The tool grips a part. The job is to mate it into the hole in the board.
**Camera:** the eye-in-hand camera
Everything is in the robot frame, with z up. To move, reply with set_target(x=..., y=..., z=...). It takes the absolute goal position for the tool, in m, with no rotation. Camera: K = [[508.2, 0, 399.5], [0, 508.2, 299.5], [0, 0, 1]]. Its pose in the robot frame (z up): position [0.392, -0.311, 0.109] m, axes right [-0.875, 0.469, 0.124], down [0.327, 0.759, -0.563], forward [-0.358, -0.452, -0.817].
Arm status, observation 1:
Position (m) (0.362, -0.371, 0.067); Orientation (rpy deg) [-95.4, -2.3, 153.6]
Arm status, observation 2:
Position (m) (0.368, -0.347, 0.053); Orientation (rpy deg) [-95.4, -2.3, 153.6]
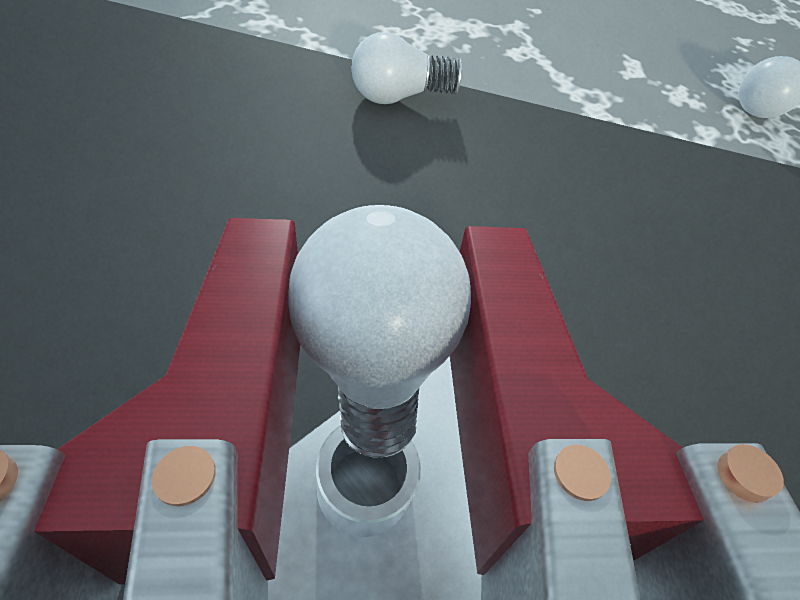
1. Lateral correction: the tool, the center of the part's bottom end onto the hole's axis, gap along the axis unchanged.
set_target(x=0.369, y=-0.345, z=0.053)
